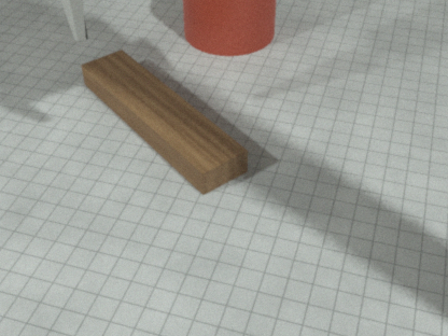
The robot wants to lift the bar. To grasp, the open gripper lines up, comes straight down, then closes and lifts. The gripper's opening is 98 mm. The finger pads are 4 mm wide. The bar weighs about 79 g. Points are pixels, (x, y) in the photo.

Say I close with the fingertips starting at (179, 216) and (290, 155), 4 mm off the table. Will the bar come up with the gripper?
No
